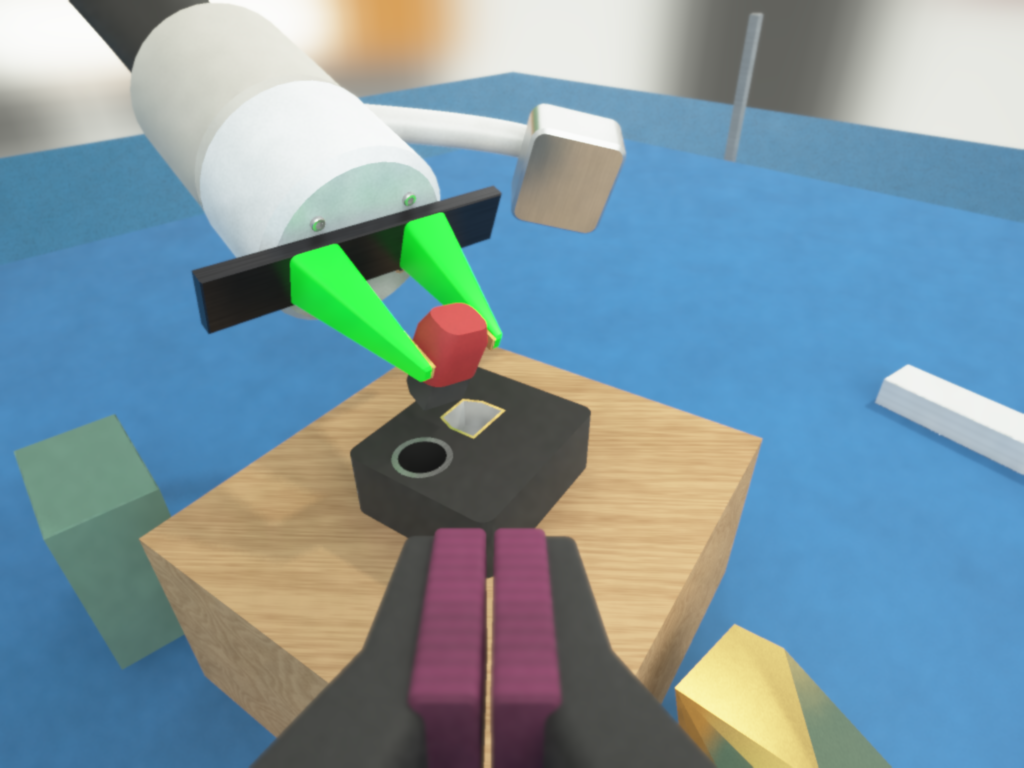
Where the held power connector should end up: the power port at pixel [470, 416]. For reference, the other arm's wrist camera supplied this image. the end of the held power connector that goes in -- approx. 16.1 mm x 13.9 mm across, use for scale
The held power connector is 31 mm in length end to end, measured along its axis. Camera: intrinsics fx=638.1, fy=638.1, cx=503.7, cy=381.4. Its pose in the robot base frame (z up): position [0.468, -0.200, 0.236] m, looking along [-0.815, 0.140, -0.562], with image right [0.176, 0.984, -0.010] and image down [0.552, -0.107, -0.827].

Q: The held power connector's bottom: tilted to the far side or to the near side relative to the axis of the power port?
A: far side

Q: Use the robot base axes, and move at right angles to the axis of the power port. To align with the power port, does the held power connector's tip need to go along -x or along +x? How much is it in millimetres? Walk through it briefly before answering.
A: Move right ≈ 12.6 mm, along [0.07, 1.00, 0.00]
Move to the far side ≈ 1.8 mm, along [-1.00, 0.07, 0.00]
x: 12.6 × 0.07 + 1.8 × -1.0 = -0.9 mm
Answer: 0.9 mm -x

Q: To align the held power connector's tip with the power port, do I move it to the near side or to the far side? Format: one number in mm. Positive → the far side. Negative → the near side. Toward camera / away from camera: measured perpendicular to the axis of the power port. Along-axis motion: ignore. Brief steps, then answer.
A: Bottom at (431, 390), power port at (470, 416)
Gap along the axis ≈ 13.0 mm
Pushed straight in, it lands at (434, 421)
Its miss has a component of 3.3 px to the near side
Scale that way ≈ 1.77 px/mm
Offset = 3.3 / 1.77 = 1.9 mm
Answer: 1.9

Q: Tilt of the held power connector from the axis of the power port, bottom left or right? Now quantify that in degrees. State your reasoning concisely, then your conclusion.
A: Bottom at (431, 390)
30 mm back along its center line: (458, 320)
If it were straight, that would be at (424, 309)
The difference has a component of 33.3 px right
At about 3.32 px/mm, that's 33.3 / 3.32 = 10.0 mm
Its top leans asin(10.0 / 30) = 19° that way, so its bottom points left
Answer: 19° left

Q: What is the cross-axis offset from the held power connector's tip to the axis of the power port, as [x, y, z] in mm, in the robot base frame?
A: [-1.0, 12.7, 0.0]

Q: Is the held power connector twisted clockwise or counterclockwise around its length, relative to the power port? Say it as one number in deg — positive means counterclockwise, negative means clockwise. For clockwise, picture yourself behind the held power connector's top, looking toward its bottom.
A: -14

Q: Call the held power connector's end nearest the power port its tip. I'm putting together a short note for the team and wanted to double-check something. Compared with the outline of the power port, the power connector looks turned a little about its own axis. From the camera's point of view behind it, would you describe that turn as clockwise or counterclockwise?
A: Clockwise

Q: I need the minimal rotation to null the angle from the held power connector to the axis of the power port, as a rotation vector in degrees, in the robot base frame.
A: [19, -10, 0]

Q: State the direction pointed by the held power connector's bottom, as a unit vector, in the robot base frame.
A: [-0.17, -0.32, -0.93]

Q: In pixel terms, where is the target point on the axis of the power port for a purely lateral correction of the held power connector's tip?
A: (469, 384)
